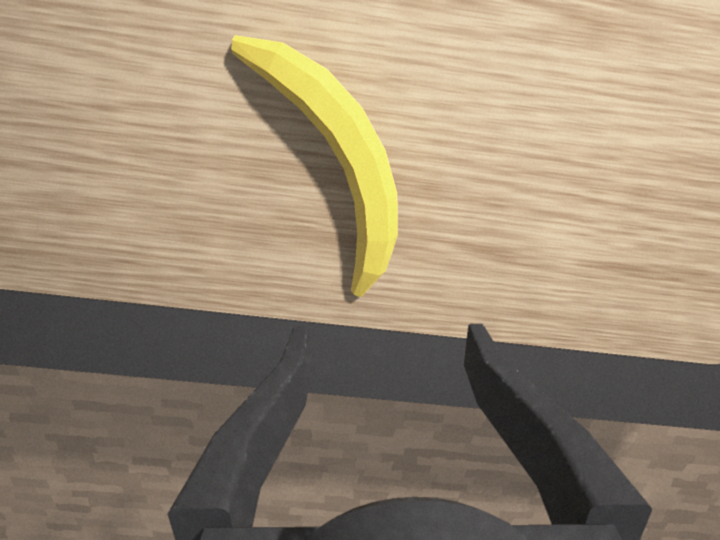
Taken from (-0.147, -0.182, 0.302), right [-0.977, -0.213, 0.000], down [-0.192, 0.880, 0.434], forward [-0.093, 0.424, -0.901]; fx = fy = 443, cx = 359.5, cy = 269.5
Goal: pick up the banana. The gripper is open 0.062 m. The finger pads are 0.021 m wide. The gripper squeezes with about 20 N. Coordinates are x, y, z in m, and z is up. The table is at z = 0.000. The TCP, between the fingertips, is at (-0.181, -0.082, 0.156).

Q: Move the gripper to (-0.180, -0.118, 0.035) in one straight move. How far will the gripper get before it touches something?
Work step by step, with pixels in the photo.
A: Path of the gripper's tip: (388, 346) to (390, 182)
Height above the table: 0.156 m to 0.035 m
Nothing is in the way.
Answer: All the way

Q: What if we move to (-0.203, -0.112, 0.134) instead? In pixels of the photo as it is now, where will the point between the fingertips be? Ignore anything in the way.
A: (454, 268)

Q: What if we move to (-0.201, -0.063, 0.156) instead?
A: (423, 392)

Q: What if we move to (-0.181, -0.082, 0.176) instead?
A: (391, 378)

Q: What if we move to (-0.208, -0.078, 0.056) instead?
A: (421, 263)
